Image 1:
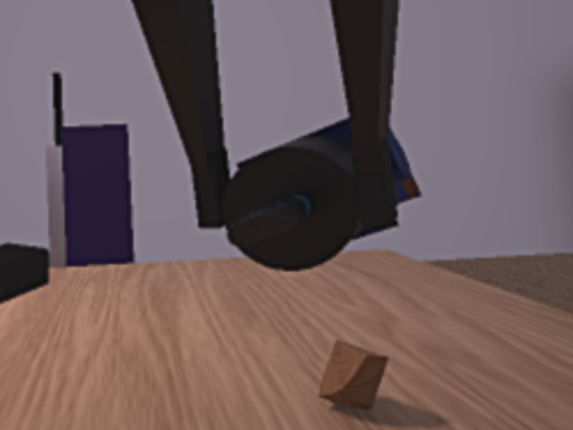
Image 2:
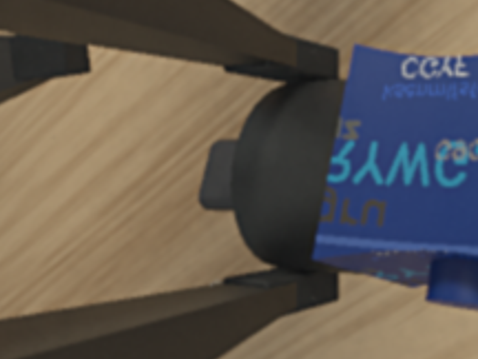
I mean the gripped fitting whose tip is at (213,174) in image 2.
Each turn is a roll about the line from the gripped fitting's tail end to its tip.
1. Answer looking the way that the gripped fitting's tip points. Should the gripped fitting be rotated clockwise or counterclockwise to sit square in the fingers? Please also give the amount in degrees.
counterclockwise, 17°
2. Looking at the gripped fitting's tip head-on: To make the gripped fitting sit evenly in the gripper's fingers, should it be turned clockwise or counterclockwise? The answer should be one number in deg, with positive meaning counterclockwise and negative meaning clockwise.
-17
